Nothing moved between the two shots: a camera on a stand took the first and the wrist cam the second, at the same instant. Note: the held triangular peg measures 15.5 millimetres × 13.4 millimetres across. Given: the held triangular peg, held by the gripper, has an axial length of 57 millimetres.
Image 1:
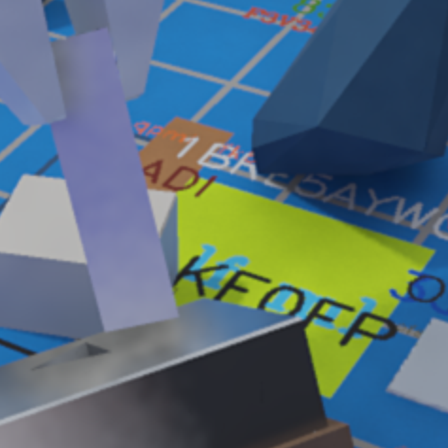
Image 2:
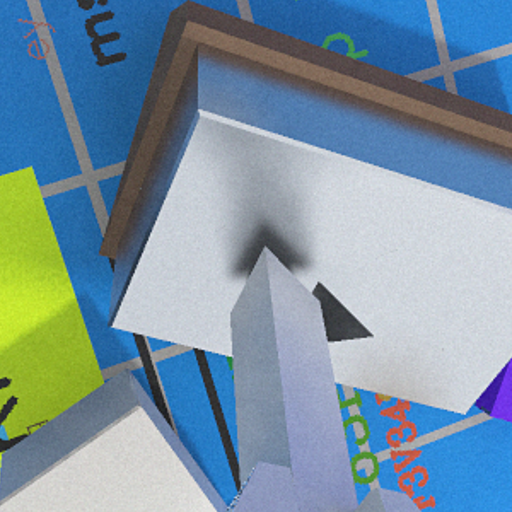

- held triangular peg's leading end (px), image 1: [145, 318]
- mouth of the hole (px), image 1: [75, 354]
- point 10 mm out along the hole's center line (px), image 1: [62, 308]
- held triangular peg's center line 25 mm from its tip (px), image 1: [114, 199]
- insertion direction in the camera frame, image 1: [0.26, 0.94, 0.24]
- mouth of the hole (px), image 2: [323, 323]
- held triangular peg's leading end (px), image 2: [271, 287]
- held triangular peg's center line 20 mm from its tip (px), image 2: [282, 374]
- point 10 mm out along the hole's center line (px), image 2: [330, 364]
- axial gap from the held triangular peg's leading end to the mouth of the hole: 4.2 mm
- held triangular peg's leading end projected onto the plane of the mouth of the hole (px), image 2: [270, 271]
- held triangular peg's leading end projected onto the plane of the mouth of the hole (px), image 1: [150, 338]
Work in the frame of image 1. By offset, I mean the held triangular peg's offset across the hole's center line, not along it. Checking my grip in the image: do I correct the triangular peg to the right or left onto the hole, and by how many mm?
Left, 15.6 mm
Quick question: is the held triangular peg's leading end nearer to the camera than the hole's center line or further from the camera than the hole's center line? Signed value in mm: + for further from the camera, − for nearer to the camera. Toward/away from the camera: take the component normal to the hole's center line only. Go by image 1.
-3.9
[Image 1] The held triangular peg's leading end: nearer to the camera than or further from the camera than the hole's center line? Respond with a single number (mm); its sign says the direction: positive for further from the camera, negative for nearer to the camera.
-3.9
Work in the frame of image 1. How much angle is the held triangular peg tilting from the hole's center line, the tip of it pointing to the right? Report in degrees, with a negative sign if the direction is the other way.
-1
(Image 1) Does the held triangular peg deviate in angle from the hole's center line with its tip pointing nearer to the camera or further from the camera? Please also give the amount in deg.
2 deg further
